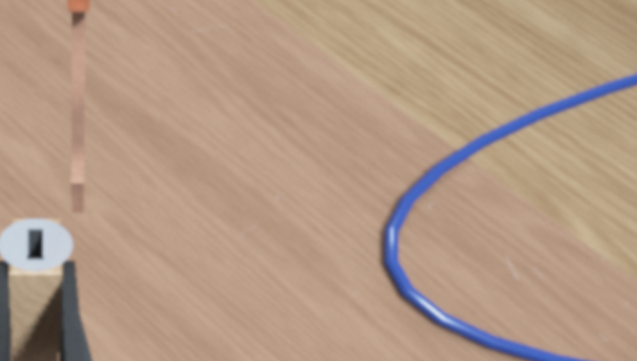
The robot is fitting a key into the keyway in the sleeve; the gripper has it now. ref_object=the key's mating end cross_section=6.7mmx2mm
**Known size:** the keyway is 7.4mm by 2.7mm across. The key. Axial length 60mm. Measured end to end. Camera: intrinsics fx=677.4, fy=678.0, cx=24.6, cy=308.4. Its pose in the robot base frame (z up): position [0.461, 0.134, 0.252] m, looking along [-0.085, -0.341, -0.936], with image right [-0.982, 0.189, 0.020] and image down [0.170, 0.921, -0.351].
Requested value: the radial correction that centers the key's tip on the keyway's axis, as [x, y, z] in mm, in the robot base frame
[8.2, 3.6, 1.6]
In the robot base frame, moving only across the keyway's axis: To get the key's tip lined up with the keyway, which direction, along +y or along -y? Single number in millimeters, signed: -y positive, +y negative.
-3.6
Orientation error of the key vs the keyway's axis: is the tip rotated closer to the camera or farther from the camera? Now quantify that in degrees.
closer, 20 deg
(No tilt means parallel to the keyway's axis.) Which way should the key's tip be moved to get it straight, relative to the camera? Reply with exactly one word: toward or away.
away
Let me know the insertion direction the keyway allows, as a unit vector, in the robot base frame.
[0.03, 0.34, -0.94]
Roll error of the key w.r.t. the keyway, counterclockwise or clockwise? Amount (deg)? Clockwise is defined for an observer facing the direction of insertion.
clockwise, 3 deg
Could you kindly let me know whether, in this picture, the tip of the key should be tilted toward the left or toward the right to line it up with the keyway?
The tip should be tilted toward the left.
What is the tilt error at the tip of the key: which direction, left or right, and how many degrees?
Right, 2°
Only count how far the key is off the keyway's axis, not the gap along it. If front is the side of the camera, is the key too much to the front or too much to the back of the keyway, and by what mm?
Too much to the back, 5.8 mm.
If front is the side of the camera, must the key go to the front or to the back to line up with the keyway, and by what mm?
To the front, 5.8 mm.
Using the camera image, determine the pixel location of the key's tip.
(77, 211)
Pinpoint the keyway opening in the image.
(35, 244)
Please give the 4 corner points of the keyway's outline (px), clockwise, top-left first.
(27, 229), (43, 229), (43, 259), (27, 259)
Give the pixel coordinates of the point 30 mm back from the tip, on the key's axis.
(78, 24)
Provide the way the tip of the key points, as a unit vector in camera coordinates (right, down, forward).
[0.03, 0.87, 0.50]
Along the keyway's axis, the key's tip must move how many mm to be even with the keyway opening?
2.6 mm
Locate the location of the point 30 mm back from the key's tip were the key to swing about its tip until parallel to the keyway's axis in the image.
(87, 47)
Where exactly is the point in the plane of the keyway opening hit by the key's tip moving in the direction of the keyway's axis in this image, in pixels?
(76, 222)
